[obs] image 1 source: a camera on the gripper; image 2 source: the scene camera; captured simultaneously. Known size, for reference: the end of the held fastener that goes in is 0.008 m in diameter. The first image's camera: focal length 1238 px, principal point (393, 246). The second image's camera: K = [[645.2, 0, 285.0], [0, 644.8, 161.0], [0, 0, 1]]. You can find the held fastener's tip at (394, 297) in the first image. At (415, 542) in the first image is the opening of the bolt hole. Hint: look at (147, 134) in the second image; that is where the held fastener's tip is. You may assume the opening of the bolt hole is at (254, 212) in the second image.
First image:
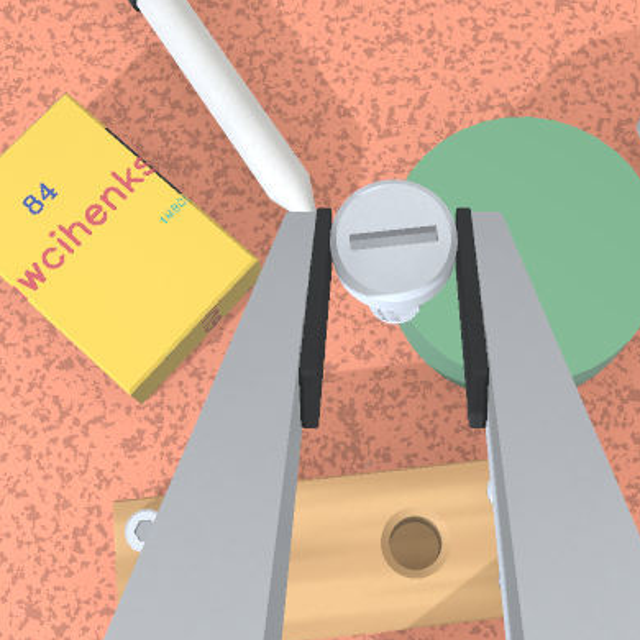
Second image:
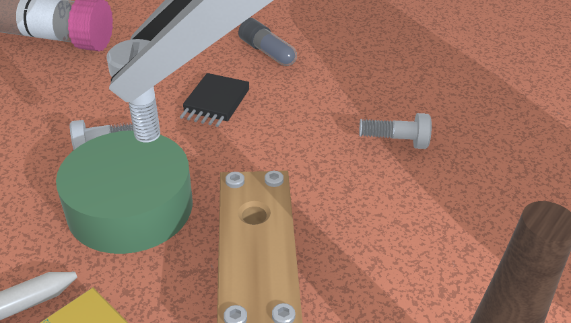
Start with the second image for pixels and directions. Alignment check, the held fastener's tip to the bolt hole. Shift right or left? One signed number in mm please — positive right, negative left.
+31.9

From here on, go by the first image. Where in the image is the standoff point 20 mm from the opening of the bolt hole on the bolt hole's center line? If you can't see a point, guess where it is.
(417, 535)

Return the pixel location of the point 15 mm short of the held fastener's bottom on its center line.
(394, 269)

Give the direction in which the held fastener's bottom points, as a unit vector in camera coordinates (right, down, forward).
[0.00, 0.28, 0.96]

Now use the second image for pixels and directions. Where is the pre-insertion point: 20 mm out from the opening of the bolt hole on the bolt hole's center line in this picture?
(253, 169)

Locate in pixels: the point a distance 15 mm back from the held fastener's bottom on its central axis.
(141, 94)

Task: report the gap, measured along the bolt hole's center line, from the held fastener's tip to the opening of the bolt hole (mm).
35.4 mm

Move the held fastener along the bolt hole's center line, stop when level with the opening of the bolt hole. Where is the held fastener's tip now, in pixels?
(160, 215)

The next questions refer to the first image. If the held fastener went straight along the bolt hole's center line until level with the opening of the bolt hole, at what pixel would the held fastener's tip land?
(395, 348)
